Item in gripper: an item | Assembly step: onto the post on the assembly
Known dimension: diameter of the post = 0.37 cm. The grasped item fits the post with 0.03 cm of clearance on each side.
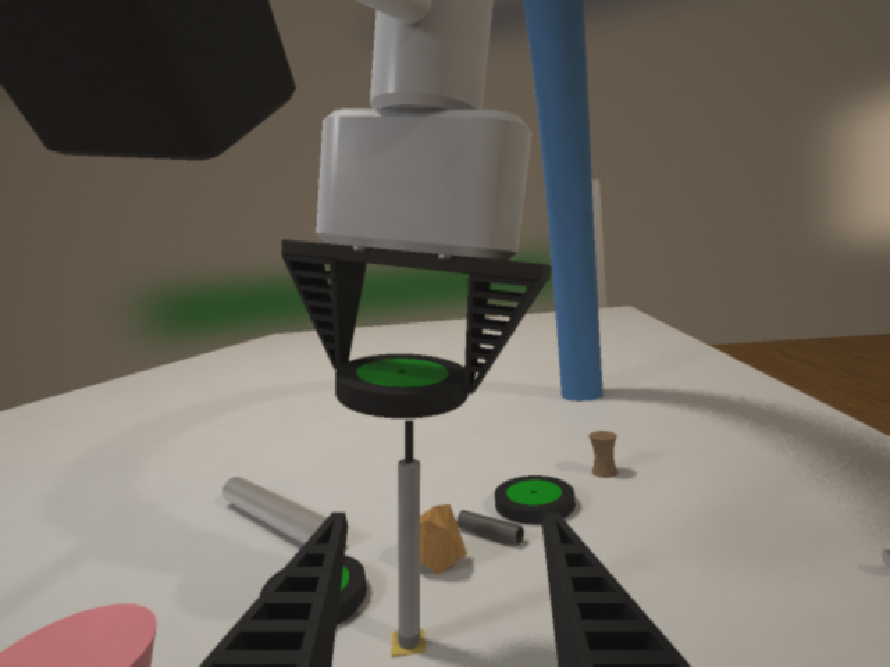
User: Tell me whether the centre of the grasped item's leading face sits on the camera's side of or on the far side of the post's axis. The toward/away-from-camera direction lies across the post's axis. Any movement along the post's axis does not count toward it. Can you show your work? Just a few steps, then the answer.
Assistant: Leading end at (402, 393), post at (408, 421)
Gap along the axis ≈ 13.5 mm
Pushed straight on, it lands at (402, 426)
Its miss has a component of 4.7 px towards the camera
Scale that way ≈ 0.72 px/mm
Offset = 4.7 / 0.72 = 6.5 mm
=> Camera's side
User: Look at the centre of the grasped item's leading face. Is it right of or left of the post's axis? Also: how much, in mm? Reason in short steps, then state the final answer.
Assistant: Leading end at (402, 393), post at (408, 421)
Gap along the axis ≈ 13.5 mm
Pushed straight on, it lands at (402, 426)
Its miss has a component of 6.4 px left
Scale that way ≈ 2.42 px/mm
Offset = 6.4 / 2.42 = 2.6 mm
=> Left, 2.6 mm
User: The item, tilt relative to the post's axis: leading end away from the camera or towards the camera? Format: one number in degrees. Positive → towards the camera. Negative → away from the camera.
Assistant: -6
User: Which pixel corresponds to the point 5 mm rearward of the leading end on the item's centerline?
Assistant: (402, 382)
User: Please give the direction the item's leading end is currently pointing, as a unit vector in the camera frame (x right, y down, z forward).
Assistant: [-0.04, 0.97, 0.23]
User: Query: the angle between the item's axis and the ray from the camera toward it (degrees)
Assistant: 70°
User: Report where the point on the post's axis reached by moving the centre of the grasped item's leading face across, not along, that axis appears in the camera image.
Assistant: (408, 389)
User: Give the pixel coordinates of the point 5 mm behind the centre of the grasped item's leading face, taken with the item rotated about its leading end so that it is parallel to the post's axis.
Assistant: (402, 381)
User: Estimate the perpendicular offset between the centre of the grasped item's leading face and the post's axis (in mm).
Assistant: 7.0 mm
